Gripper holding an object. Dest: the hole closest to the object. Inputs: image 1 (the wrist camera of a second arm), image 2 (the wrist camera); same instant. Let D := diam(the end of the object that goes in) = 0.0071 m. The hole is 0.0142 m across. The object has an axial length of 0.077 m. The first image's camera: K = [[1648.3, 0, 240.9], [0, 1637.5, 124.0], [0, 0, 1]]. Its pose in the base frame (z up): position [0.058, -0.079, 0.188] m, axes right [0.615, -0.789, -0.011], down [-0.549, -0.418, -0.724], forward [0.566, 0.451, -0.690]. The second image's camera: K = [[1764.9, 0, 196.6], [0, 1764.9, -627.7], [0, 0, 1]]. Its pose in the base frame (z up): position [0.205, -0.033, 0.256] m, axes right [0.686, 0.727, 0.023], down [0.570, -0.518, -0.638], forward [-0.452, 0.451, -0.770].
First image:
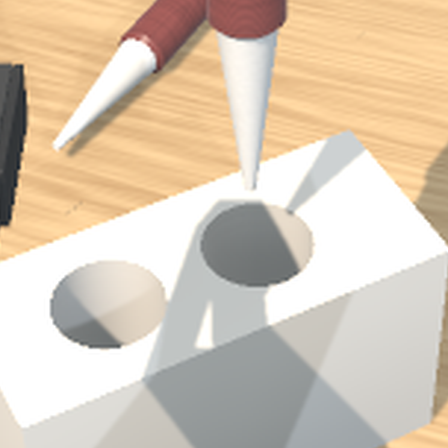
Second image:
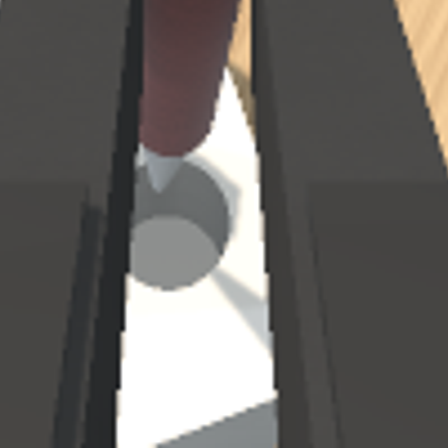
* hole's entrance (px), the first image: (257, 243)
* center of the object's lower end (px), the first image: (250, 187)
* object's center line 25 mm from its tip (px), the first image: (247, 21)
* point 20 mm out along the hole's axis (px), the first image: (256, 128)
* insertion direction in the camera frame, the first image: [0.01, 0.72, 0.69]
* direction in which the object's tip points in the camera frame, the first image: [0.02, 0.75, 0.66]
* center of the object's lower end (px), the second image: (158, 185)
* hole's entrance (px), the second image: (169, 223)
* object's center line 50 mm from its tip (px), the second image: (184, 26)
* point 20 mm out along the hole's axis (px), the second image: (171, 173)
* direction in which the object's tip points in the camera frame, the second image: [-0.06, 0.64, 0.77]
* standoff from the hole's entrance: 11.5 mm
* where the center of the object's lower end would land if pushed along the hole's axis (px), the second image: (158, 213)
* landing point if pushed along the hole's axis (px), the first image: (251, 252)
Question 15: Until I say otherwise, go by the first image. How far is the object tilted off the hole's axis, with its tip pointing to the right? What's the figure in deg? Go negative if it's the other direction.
0
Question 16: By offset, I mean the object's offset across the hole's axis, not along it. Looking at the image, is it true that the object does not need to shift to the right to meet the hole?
No
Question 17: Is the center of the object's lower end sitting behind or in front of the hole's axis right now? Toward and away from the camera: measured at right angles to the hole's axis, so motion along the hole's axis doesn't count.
in front
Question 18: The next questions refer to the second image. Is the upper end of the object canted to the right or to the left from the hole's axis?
right
